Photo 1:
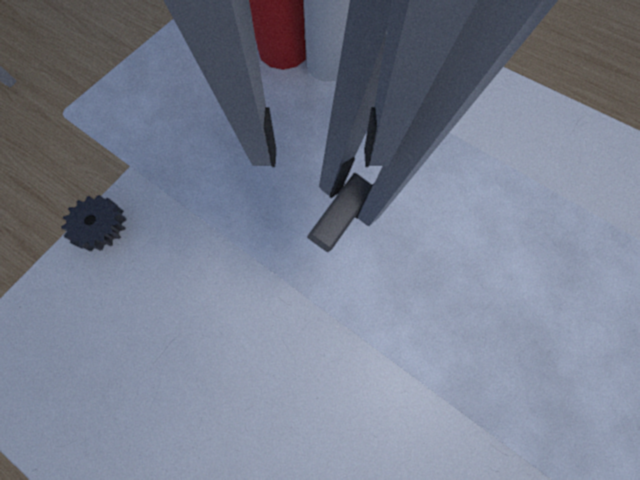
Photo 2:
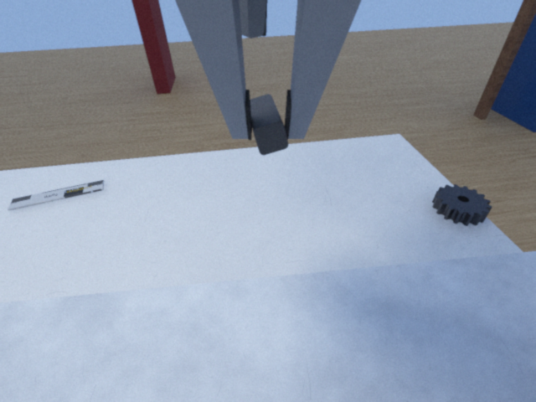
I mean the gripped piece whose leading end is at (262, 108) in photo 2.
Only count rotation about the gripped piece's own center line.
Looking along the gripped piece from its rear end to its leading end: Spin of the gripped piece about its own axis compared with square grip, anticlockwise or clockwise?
Anticlockwise

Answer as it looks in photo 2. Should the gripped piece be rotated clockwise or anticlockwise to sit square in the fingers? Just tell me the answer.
Clockwise

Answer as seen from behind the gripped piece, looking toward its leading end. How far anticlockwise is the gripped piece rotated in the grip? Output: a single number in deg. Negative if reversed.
15

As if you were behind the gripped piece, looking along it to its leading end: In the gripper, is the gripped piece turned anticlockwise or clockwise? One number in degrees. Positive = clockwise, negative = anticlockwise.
-15
